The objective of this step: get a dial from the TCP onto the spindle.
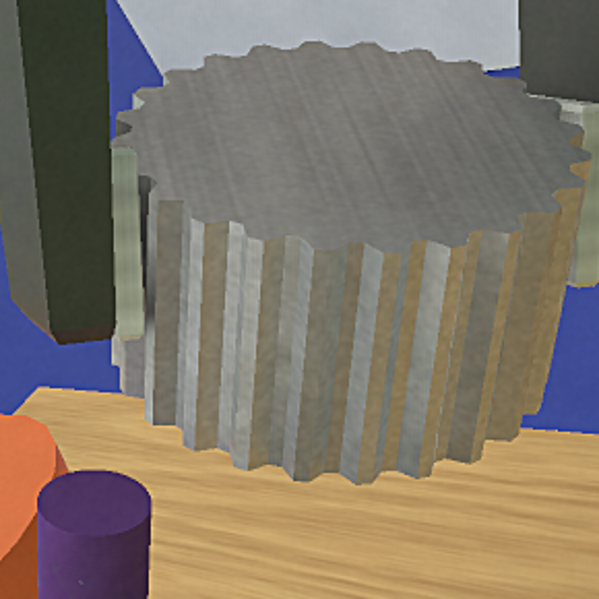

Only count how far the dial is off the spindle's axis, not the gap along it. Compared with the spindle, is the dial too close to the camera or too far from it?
Too far
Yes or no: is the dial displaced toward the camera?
No
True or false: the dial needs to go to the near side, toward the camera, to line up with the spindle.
True
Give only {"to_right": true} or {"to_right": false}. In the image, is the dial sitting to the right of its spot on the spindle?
{"to_right": true}
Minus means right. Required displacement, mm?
17.7 mm
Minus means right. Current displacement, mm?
-17.7 mm
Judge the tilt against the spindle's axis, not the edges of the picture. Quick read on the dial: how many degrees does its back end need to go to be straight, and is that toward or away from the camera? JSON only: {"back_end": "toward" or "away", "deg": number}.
{"back_end": "away", "deg": 3}
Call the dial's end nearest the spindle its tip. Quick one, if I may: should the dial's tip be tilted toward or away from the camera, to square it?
Toward
